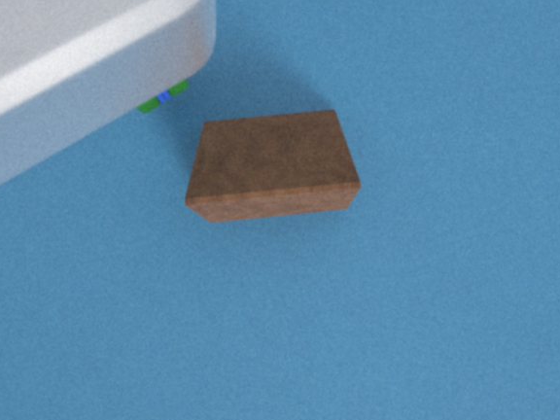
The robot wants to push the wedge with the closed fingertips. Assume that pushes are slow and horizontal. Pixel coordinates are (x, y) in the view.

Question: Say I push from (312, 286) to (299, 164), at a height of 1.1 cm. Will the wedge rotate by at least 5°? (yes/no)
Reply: yes
